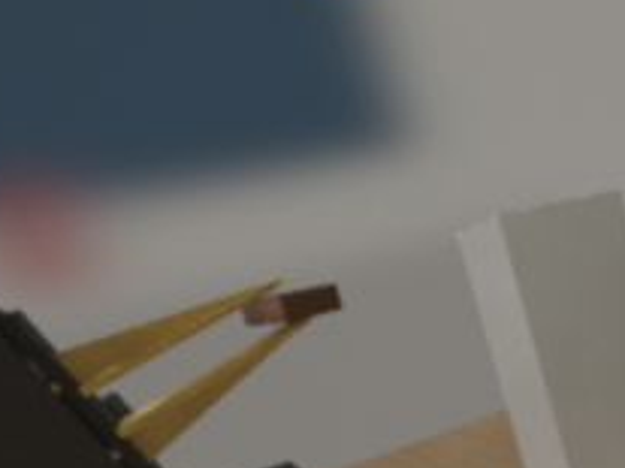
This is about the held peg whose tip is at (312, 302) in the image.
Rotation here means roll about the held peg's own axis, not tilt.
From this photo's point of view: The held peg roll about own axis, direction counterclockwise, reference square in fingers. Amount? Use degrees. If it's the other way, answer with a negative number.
-19

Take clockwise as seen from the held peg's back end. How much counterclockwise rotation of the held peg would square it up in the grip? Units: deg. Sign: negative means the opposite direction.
-19

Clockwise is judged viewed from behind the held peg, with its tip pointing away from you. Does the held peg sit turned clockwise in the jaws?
No
